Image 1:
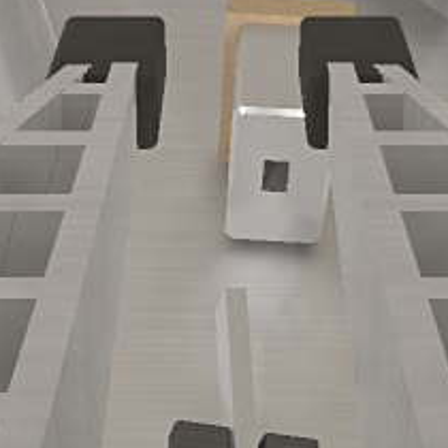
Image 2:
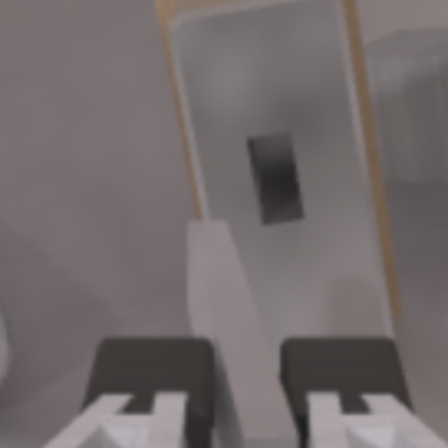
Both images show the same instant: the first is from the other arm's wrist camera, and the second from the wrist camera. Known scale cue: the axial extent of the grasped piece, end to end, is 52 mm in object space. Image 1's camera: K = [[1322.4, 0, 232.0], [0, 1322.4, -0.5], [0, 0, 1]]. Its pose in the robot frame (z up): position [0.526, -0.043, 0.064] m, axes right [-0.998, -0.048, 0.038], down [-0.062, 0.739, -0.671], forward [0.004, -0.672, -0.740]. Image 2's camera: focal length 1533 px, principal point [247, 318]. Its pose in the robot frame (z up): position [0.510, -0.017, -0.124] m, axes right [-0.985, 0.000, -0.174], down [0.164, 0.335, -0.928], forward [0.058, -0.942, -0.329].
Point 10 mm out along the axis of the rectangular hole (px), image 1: [274, 215]

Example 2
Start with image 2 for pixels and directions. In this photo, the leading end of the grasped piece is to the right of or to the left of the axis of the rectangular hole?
Left
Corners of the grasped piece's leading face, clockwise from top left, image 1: [225, 287], [246, 288], [235, 310], [215, 309]

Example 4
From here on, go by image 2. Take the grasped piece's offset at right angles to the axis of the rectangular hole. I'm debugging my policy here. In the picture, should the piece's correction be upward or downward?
Upward

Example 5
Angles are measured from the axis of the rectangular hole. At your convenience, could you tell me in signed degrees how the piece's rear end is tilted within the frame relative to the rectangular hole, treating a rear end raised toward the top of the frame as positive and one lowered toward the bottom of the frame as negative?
-3°

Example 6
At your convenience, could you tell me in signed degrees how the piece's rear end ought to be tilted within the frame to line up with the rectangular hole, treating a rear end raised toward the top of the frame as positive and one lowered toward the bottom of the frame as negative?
+3°
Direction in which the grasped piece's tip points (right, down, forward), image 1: [-0.06, -0.79, 0.61]
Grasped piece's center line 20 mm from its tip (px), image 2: [226, 337]
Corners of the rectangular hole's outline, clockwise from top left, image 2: [246, 138], [290, 131], [305, 219], [261, 226]
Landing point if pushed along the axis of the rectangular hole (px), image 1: [237, 175]
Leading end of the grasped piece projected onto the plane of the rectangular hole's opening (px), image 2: [212, 194]
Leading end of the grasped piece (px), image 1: [230, 299]
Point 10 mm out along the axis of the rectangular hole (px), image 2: [277, 199]
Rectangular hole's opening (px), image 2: [275, 179]
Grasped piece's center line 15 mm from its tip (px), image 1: [235, 370]
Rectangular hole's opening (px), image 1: [275, 176]
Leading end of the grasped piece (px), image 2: [206, 265]

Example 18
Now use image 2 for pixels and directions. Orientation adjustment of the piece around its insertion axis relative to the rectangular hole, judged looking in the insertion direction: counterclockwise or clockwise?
counterclockwise
